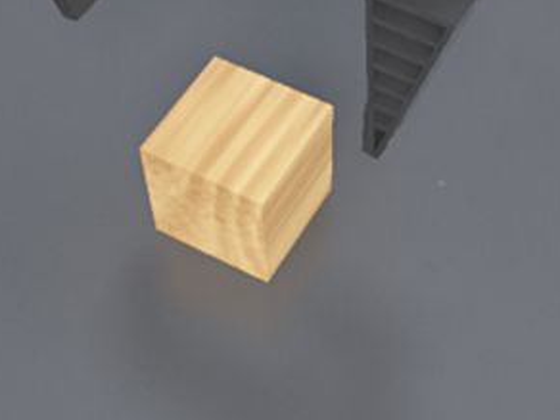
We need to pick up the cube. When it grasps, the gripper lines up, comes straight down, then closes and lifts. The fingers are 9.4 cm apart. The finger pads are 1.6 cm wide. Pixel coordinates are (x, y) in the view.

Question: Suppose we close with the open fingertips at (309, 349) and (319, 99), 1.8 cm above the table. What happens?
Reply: It slips out of the fingers as they lift.
